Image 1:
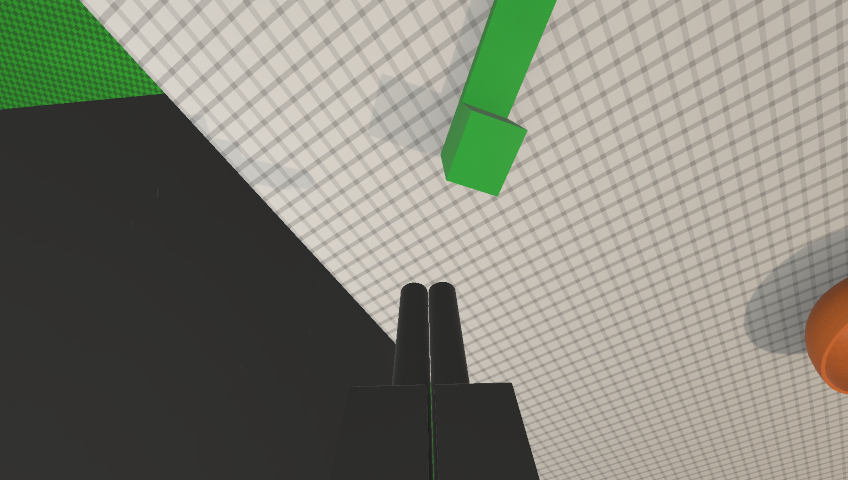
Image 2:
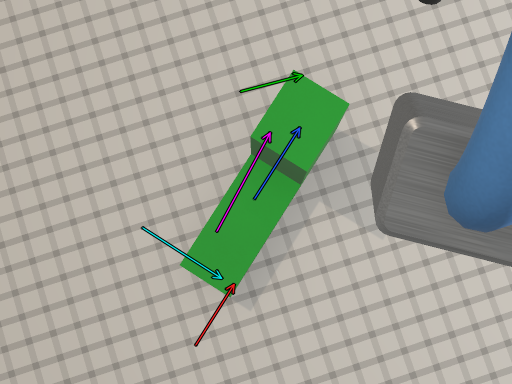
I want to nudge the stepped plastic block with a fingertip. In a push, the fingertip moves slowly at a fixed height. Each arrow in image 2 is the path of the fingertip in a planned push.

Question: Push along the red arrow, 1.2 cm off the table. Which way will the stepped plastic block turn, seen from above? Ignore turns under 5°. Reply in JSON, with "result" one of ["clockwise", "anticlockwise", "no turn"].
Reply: {"result": "no turn"}
